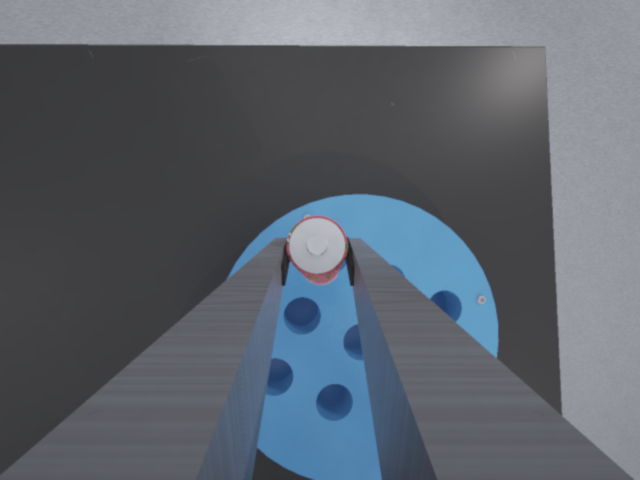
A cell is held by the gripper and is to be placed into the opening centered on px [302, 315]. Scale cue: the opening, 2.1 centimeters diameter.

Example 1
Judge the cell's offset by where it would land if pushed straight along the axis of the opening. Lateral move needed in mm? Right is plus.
-7.5 mm
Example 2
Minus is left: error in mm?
7.5 mm
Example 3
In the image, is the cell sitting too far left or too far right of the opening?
Right
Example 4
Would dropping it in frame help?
Yes
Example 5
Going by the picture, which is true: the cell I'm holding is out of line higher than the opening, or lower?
higher
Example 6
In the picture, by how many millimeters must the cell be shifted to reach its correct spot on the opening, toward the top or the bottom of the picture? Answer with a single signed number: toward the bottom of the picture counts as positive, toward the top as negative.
+30.1 mm
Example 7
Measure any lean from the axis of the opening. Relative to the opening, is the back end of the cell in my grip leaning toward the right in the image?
No
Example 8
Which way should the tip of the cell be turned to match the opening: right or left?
Left
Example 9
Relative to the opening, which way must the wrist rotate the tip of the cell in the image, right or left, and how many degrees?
Left, 6.2 degrees
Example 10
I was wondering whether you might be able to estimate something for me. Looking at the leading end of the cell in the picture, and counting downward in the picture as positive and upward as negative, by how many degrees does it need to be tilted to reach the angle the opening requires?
-9.3°
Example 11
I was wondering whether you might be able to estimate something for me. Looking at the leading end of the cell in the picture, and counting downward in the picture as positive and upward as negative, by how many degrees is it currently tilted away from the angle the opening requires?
+9.3°
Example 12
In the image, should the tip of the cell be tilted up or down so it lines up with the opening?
up
